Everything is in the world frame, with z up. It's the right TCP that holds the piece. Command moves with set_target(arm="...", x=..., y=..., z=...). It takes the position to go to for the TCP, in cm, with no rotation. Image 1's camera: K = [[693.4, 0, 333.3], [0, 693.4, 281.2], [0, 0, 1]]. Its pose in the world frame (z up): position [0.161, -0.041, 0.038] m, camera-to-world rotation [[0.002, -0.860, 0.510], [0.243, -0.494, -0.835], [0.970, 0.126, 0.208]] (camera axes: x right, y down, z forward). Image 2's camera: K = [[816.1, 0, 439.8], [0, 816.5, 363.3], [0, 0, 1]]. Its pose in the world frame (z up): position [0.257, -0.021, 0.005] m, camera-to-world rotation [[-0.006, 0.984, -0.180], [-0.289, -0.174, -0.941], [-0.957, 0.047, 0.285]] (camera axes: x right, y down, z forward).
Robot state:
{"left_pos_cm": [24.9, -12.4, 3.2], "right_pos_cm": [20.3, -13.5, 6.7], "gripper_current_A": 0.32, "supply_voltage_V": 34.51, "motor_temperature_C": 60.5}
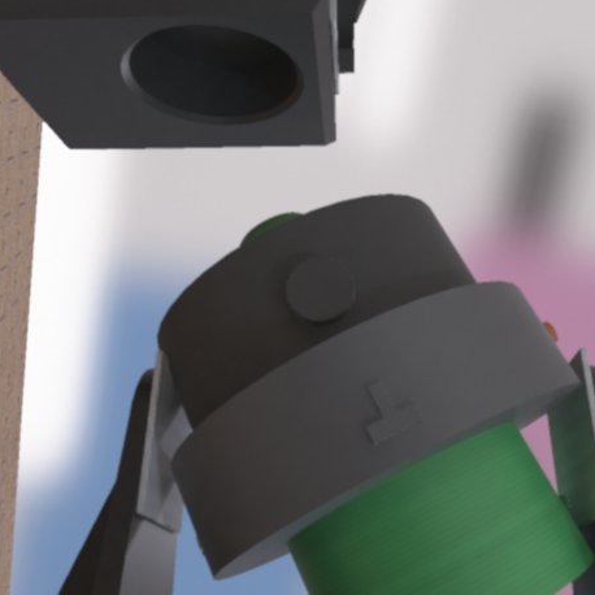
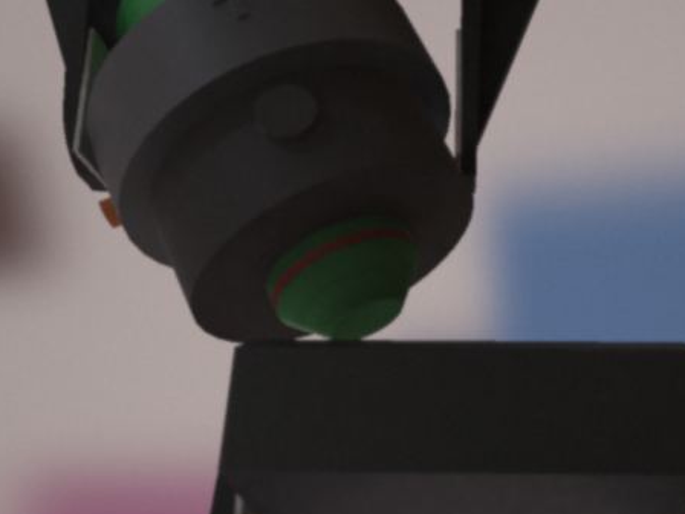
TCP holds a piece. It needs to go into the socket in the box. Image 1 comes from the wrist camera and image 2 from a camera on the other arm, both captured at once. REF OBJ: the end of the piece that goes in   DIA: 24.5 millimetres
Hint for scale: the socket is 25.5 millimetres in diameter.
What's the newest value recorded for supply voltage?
34.51 V

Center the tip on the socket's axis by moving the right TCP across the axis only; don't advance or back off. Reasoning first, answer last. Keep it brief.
Now at [20.3, -13.5, 6.7]
Move by [-0.4, 1.3, -1.2]
x: 20.3 - 0.4 = 19.9
y: -13.5 + 1.3 = -12.2
z: 6.7 - 1.2 = 5.5
So: set_target(arm="right", x=19.9, y=-12.2, z=5.5)
